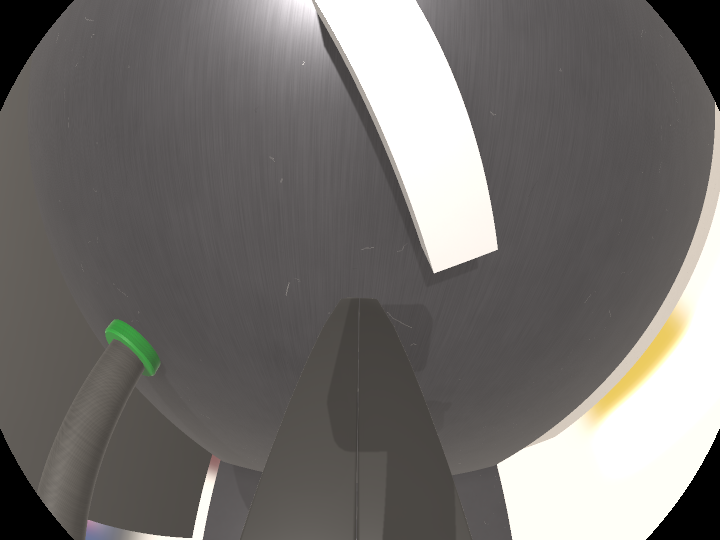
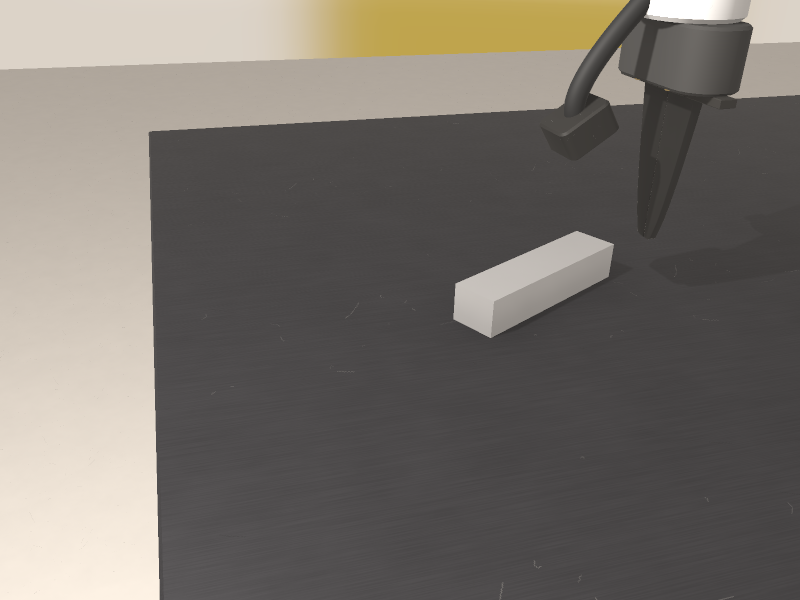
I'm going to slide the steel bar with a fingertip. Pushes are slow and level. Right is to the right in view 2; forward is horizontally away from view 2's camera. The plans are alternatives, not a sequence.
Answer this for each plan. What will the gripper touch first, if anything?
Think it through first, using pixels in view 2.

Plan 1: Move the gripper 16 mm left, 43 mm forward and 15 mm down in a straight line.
Path of the gripper's tip: [646, 236] to [608, 231]
Height above the table: 52 mm to 37 mm
Nothing is in the way.
Answer: Nothing

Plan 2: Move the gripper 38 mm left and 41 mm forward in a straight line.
Path of the gripper's tip: [646, 236] to [584, 215]
Height above the table: 52 mm to 52 mm
Nothing is in the way.
Answer: Nothing
